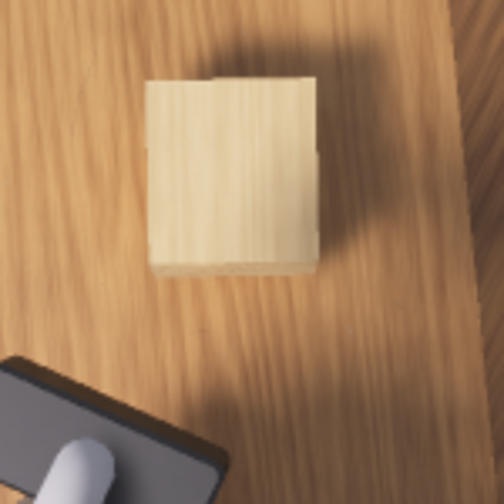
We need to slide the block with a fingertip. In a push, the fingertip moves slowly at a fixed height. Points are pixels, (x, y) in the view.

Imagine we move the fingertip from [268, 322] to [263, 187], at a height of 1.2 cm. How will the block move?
It slides, and turns counterclockwise by about 15° (seen from above).
